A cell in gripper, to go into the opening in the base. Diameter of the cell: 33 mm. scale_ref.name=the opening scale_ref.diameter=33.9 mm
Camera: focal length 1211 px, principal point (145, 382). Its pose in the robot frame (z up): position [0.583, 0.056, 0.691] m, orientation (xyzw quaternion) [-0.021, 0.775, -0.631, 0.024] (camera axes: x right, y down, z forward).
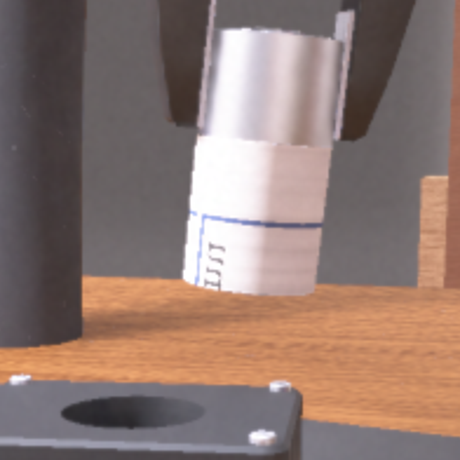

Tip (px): (248, 285)
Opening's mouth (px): (133, 411)
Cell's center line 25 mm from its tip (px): (259, 185)
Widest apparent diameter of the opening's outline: 145 px
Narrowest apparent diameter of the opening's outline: 33 px
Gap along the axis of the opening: 25.5 mm
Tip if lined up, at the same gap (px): (131, 302)
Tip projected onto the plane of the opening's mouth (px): (248, 383)

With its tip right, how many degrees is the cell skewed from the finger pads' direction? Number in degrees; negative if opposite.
0

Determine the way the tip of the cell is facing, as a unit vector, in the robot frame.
[0.10, -0.03, -0.99]

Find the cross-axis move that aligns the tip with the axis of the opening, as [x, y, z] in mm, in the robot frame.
[27.3, 31.9, 0.0]

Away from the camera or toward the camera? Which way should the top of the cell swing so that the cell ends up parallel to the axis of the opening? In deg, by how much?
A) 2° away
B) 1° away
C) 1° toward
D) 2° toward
A

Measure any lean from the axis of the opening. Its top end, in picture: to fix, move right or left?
left

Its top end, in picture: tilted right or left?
right

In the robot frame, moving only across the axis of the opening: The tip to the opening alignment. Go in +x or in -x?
+x

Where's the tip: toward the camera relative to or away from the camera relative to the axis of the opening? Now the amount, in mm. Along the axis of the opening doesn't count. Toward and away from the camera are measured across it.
Can't tell exactly from this view: probably between 29.0 mm away and 39.0 mm away. A closer look or another angle would help.
